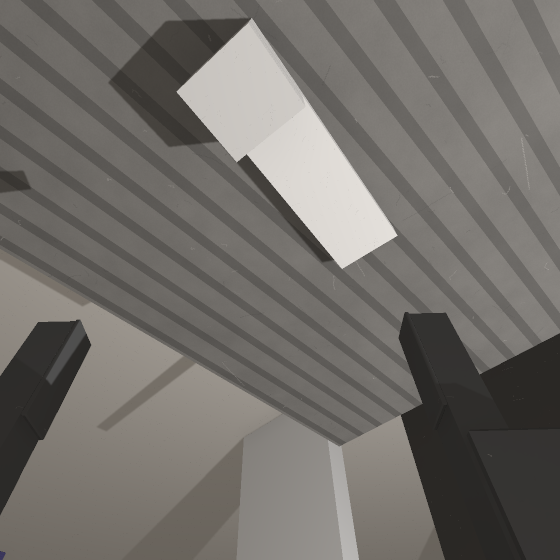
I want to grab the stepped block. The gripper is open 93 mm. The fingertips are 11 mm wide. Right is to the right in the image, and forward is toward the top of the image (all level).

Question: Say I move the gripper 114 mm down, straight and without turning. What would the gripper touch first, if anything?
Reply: Nothing

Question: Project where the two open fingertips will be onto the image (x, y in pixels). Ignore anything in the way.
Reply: [168, 180] and [343, 176]

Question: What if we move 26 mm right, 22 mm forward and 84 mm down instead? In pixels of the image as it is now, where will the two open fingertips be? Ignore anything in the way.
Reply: [205, 158] and [417, 154]

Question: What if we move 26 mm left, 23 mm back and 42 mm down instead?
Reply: [77, 300] and [300, 295]

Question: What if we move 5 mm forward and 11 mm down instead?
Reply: [95, 293] and [394, 286]

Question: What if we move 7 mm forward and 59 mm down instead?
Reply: [136, 218] and [365, 213]

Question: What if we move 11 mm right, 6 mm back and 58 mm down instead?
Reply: [168, 245] and [386, 240]

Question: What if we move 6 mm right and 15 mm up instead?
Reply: [88, 372] and [439, 364]

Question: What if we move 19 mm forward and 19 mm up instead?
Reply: [30, 329] and [438, 320]

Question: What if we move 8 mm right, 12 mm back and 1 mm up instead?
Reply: [120, 362] and [419, 355]
